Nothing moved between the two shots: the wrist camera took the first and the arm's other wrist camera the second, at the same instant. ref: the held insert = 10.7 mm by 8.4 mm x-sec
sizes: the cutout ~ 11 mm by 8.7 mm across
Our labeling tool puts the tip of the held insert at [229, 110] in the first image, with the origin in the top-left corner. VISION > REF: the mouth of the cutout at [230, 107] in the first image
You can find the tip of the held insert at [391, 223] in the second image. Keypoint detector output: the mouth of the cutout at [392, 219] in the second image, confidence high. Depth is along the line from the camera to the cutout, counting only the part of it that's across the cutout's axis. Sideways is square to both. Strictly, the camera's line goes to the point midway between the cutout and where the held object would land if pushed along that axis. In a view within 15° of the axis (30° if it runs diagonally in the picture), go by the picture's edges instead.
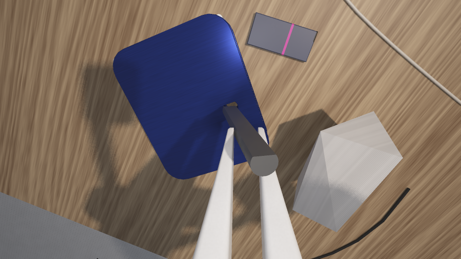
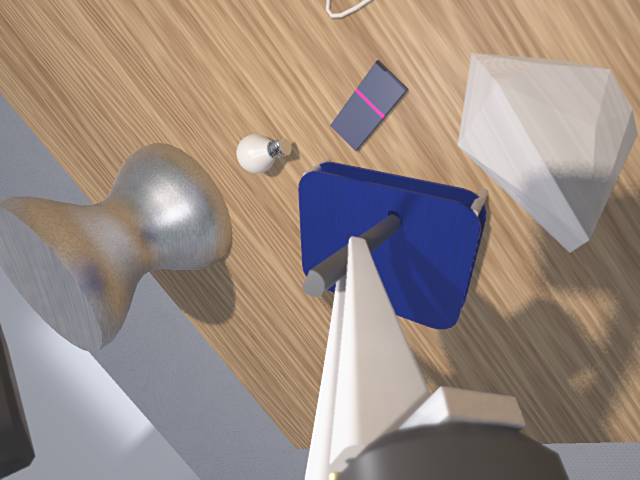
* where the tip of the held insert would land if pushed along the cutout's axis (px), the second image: [393, 221]
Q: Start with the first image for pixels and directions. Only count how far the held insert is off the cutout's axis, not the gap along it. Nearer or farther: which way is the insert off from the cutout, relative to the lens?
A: Farther
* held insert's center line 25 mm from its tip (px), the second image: [375, 236]
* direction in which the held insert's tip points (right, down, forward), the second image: [0.48, -0.28, 0.83]
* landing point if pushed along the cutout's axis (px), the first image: [230, 108]
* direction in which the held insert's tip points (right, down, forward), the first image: [-0.16, -0.30, 0.94]
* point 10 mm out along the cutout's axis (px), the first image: [229, 111]
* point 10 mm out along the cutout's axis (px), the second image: [386, 227]
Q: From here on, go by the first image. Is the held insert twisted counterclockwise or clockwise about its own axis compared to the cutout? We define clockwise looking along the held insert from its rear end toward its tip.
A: clockwise
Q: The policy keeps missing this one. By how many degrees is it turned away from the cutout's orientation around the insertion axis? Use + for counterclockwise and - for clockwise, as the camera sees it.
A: -18.8°
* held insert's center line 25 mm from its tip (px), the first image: [235, 118]
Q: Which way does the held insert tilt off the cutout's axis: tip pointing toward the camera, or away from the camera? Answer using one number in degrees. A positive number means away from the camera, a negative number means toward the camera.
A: 6.8
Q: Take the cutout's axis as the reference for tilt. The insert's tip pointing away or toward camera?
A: away
